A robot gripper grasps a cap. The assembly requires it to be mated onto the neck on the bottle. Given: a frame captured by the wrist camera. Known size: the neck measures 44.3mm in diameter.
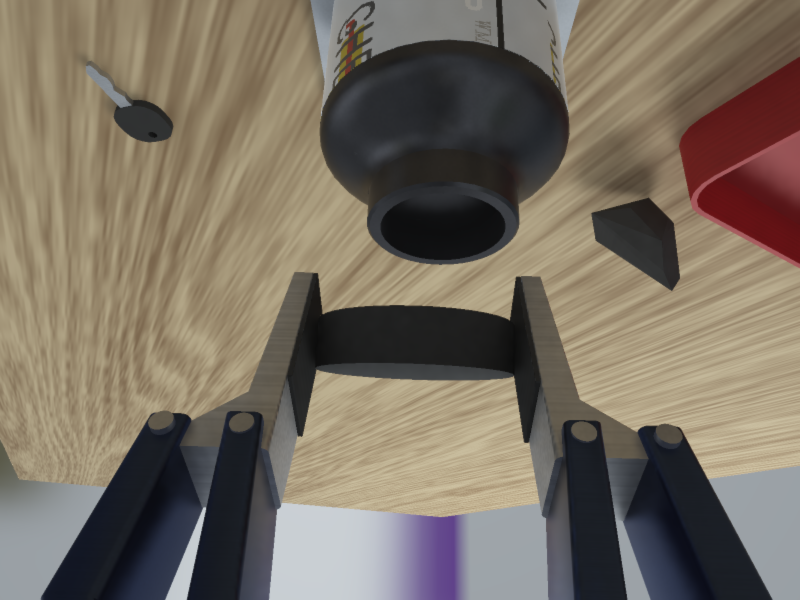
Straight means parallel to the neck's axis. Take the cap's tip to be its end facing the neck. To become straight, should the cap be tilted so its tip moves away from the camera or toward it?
It should be tilted so its tip moves away from the camera.
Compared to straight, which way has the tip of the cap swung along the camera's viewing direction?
Toward the camera
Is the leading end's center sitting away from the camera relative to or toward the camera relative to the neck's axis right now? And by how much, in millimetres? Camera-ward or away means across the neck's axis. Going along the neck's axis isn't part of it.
6.8 mm toward
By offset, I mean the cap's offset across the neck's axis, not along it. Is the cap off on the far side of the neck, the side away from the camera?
No
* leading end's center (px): (415, 323)
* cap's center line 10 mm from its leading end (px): (414, 362)
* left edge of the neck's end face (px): (370, 229)
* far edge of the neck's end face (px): (440, 264)
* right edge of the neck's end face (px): (515, 230)
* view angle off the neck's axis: 58°
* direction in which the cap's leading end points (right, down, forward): [0.04, -0.98, 0.20]
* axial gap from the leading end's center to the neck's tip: 32.7 mm
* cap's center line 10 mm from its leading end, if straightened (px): (415, 360)
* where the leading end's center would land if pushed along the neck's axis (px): (418, 216)
